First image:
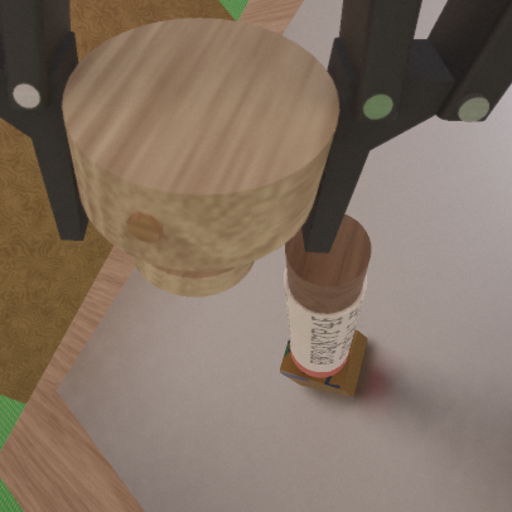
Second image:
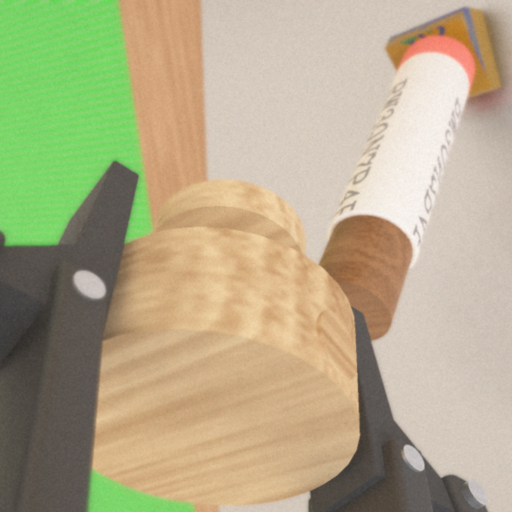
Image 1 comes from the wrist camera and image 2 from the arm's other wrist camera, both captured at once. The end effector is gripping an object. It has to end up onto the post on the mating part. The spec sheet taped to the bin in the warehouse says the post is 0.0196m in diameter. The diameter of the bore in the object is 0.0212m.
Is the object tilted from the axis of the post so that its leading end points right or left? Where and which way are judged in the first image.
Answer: left

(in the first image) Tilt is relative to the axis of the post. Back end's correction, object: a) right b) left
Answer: b

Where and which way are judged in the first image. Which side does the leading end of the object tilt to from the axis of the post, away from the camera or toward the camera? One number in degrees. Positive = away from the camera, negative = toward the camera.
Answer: -11

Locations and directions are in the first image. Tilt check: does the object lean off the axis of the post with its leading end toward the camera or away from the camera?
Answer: toward

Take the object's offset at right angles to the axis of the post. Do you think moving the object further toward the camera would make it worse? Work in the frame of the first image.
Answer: No

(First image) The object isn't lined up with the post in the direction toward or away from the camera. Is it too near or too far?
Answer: Too far

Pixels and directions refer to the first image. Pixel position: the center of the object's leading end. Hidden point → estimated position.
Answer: (193, 243)

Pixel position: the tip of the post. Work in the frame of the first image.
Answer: (327, 247)

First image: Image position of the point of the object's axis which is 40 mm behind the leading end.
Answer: (198, 112)

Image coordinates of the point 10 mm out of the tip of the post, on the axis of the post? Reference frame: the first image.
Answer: (328, 229)

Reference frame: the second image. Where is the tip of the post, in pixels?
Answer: (346, 312)

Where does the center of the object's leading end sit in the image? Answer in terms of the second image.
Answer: (229, 239)

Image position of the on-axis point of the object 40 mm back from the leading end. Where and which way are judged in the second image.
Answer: (205, 406)

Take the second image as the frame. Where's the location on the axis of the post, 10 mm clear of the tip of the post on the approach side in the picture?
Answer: (333, 347)

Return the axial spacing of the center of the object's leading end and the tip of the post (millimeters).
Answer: 5.6 mm

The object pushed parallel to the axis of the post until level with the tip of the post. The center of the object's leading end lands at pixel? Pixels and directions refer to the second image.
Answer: (239, 221)

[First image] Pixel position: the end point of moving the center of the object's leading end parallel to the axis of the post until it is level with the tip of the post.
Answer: (197, 252)
